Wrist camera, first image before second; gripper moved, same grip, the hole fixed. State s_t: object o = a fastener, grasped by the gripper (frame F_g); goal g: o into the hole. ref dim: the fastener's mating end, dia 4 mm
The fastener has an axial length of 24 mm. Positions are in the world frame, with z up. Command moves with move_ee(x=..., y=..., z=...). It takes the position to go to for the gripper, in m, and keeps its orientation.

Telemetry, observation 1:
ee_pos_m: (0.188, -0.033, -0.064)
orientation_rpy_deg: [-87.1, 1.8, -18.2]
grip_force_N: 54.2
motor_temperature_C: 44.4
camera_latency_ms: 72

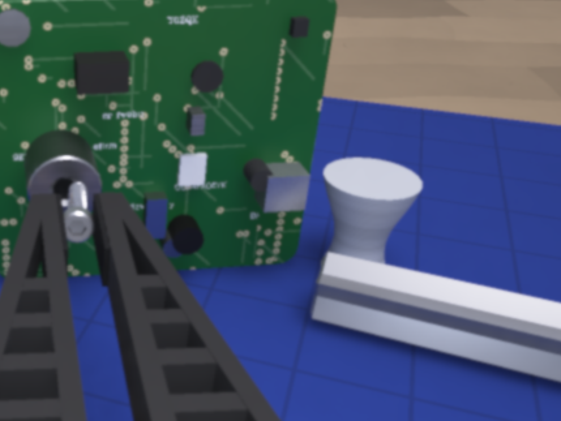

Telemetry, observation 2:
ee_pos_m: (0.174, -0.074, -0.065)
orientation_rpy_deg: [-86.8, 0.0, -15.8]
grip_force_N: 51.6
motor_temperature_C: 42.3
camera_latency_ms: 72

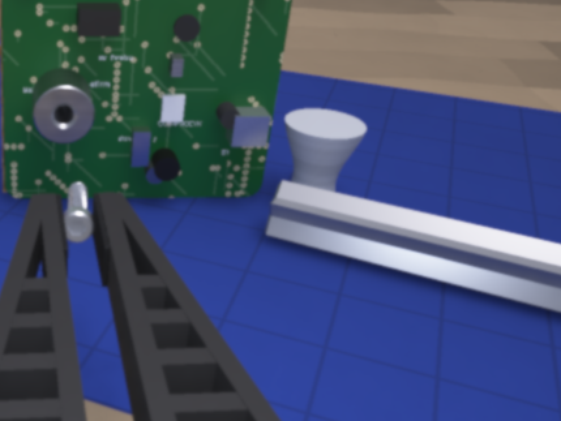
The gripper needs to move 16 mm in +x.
move_ee(x=0.190, y=-0.074, z=-0.065)
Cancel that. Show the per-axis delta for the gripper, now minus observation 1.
(-0.014, -0.041, -0.001)
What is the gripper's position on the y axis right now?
-0.074 m
